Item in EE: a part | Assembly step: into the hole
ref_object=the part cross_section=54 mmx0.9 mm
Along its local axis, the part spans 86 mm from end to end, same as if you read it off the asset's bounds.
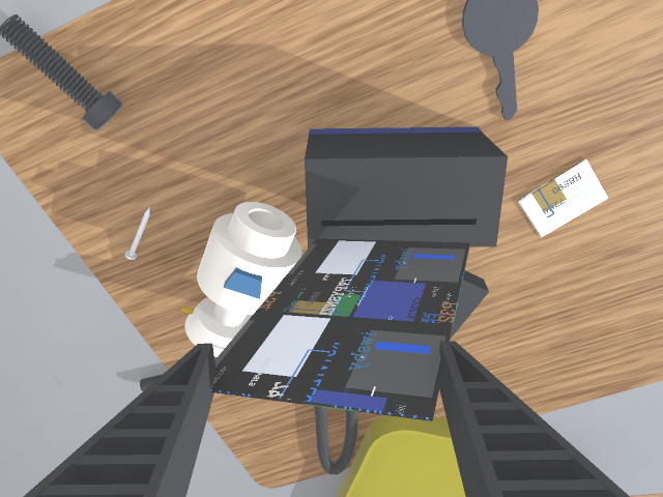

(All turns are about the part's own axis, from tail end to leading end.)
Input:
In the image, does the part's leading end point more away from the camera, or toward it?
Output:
away

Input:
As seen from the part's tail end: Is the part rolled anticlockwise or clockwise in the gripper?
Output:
anticlockwise

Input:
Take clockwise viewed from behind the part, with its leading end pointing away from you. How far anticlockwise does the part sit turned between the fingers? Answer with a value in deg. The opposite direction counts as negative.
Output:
5

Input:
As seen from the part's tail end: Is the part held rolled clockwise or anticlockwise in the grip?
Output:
anticlockwise
